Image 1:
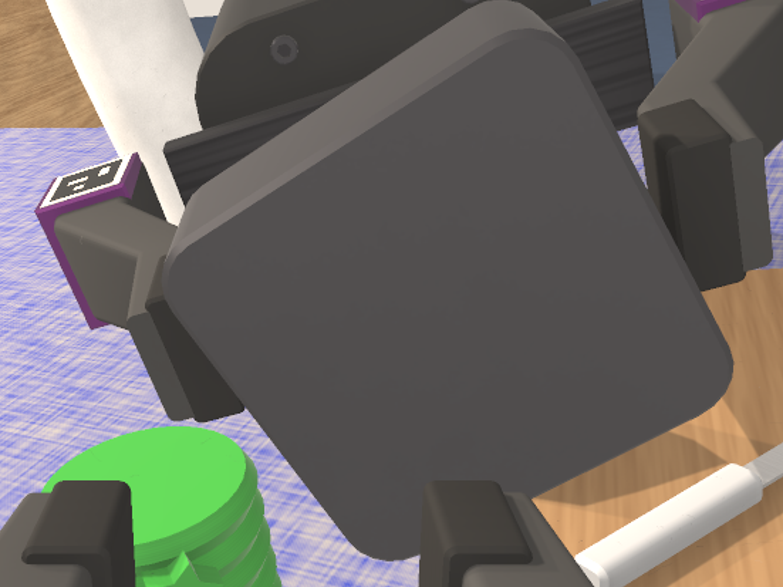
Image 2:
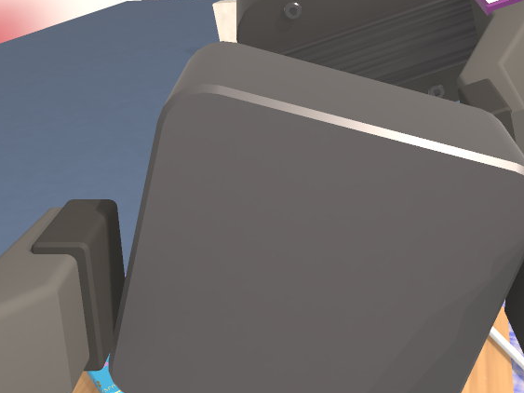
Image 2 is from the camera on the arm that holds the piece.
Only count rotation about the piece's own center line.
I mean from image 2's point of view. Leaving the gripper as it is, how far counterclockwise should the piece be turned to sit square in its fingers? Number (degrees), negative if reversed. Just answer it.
+16
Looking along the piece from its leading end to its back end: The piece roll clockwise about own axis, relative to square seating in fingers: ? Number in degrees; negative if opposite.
-16
